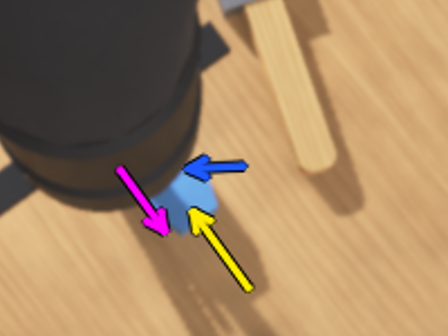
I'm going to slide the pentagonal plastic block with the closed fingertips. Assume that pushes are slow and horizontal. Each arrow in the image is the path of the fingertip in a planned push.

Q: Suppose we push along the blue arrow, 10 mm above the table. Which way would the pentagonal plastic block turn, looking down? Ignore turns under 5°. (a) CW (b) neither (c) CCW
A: c
